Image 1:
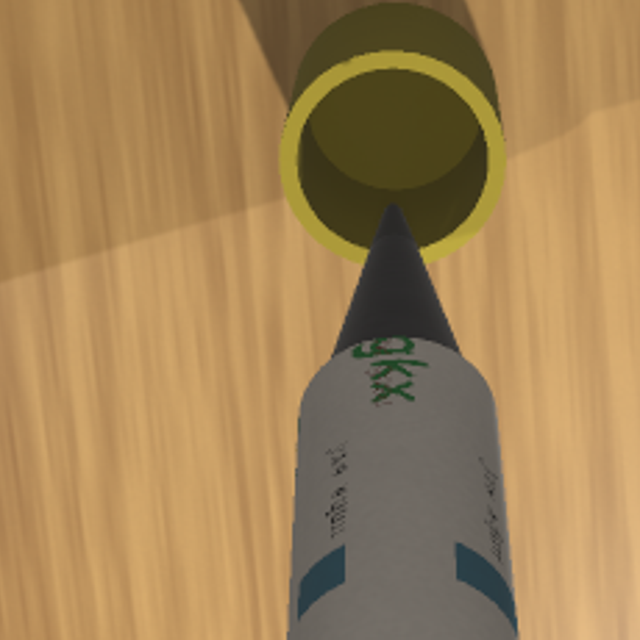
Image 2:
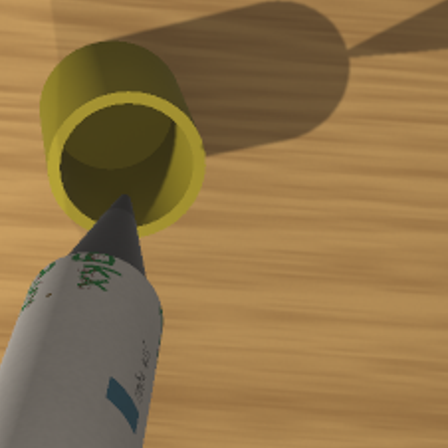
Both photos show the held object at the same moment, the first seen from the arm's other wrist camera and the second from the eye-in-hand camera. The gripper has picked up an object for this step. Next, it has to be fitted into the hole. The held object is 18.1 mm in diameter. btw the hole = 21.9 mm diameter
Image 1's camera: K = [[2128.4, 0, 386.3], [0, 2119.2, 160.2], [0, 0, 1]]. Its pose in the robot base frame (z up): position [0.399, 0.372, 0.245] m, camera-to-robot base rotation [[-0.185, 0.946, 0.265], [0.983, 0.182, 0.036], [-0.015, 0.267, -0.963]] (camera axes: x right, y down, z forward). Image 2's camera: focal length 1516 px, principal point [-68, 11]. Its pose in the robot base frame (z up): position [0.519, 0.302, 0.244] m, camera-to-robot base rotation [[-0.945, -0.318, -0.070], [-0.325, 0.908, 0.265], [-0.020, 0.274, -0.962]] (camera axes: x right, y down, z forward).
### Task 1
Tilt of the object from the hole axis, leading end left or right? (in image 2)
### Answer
right

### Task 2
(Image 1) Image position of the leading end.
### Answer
[392, 211]

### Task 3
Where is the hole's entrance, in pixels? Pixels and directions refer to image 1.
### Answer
[392, 161]

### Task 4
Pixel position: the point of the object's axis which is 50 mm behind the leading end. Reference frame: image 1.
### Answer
[399, 484]

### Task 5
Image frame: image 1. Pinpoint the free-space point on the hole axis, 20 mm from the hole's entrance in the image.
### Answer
[390, 212]

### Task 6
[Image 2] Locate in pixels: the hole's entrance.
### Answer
[126, 166]

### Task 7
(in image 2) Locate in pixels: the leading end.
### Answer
[124, 199]

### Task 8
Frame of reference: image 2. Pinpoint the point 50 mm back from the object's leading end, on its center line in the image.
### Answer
[83, 351]

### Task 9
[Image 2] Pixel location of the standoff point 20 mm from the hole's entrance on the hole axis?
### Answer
[140, 215]

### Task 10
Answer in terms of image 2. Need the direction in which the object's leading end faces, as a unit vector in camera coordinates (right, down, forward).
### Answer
[0.22, -0.26, 0.94]

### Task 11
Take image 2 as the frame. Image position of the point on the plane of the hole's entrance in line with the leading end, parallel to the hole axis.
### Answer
[116, 166]

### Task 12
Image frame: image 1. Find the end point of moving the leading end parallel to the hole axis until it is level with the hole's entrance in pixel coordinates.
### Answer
[394, 175]

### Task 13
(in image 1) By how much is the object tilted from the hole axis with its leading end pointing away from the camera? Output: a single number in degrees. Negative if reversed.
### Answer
-11
